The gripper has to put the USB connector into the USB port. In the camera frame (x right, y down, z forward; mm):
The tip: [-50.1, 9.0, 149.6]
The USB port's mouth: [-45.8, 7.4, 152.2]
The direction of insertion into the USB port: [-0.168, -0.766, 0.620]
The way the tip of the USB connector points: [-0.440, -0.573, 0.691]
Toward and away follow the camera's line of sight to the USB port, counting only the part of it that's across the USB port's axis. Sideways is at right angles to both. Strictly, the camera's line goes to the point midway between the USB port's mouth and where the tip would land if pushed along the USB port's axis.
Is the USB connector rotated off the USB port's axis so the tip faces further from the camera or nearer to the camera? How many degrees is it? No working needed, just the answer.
14° further
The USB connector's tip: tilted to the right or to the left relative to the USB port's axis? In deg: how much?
13° left
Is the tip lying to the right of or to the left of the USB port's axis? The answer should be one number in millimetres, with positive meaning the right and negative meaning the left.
-4.8
